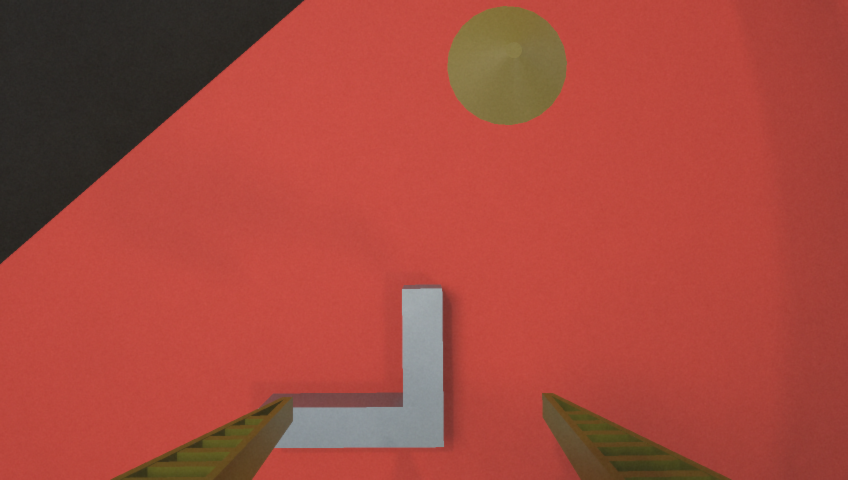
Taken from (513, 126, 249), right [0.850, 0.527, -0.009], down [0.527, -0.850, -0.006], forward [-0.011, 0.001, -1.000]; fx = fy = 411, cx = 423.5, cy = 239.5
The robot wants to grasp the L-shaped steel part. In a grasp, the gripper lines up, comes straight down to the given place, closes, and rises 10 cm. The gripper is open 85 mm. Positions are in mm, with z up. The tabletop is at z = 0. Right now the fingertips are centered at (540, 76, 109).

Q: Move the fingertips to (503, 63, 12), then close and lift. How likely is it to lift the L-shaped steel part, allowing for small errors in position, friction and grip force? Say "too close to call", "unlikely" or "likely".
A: unlikely

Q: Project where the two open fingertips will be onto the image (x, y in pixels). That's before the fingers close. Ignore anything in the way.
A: (282, 326) and (429, 324)
